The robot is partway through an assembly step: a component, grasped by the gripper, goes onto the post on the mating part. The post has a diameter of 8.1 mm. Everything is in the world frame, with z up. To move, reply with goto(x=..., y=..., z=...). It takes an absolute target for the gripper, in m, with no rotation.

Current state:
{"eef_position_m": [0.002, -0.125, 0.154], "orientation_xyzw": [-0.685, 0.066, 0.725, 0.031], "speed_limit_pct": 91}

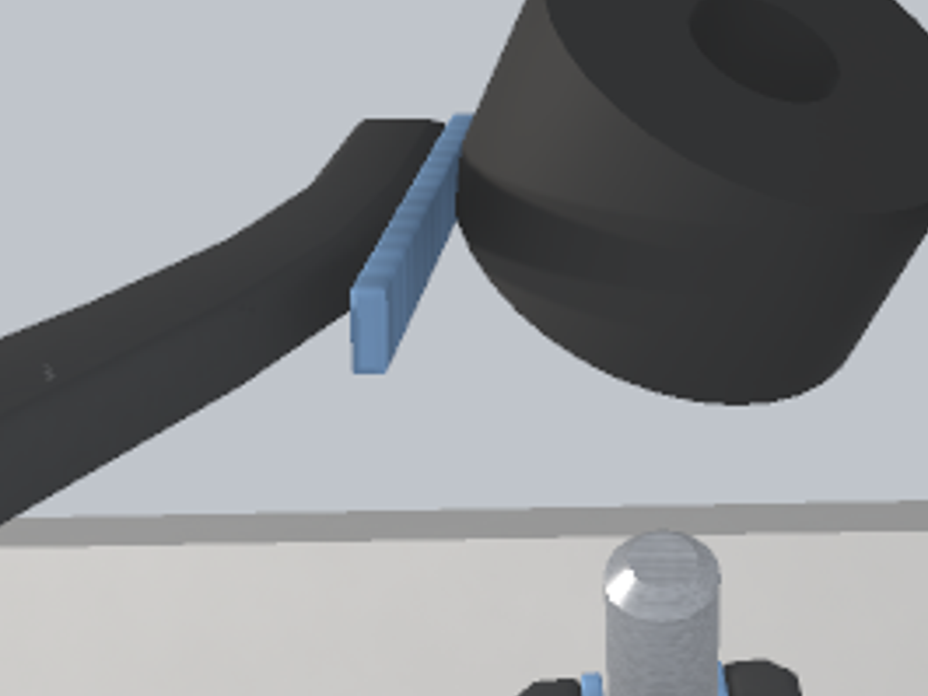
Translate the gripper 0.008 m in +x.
goto(x=0.010, y=-0.125, z=0.154)
